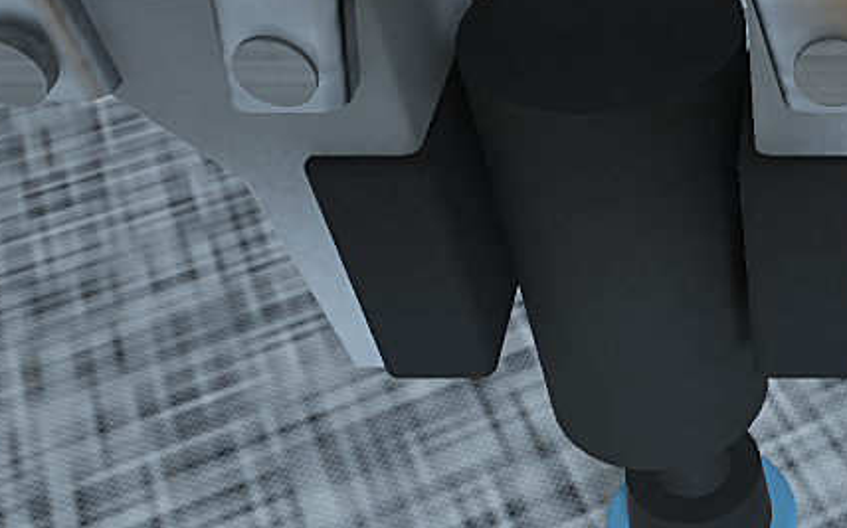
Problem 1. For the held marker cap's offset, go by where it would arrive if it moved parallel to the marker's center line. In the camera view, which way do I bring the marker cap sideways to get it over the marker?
To the right

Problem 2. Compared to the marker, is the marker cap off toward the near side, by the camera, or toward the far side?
Toward the near side, 2.6 mm.

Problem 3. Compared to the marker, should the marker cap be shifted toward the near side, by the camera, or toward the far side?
Toward the far side, 2.6 mm.
